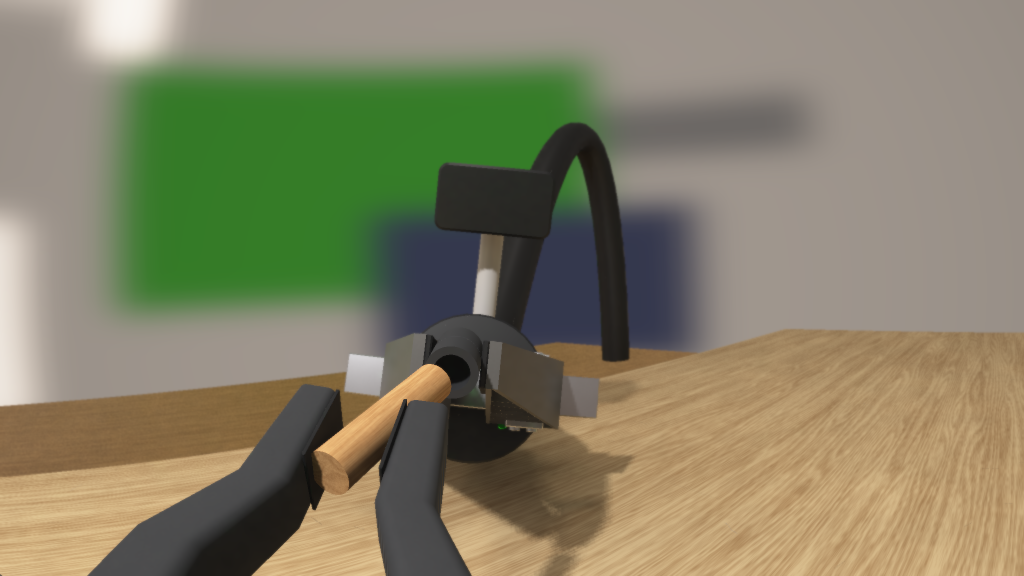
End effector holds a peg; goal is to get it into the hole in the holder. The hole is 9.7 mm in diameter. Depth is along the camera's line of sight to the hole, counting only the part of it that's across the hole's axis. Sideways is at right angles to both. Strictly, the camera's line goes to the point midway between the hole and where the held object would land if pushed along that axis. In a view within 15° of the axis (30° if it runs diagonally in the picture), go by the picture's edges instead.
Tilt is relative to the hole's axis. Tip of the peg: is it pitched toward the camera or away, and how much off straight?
Toward, 16°
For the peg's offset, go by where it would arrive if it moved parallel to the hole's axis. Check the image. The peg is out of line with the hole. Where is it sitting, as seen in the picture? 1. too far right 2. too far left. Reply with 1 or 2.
2
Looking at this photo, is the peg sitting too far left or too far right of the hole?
It's sitting too far left.
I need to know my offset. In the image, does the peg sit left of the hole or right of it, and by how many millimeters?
Left of it, 3 mm
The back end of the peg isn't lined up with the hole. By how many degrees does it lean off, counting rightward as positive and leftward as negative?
-16°
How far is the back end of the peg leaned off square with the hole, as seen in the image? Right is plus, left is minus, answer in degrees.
-16°
